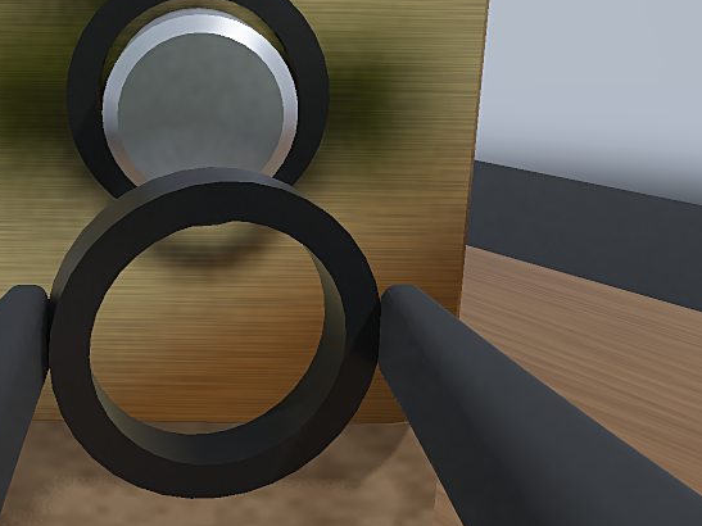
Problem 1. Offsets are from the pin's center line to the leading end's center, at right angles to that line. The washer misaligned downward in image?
Yes

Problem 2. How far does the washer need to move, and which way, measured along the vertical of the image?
21.2 mm toward the top

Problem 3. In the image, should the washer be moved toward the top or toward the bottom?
Top

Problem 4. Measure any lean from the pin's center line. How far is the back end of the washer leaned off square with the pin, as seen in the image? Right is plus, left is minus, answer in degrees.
11°
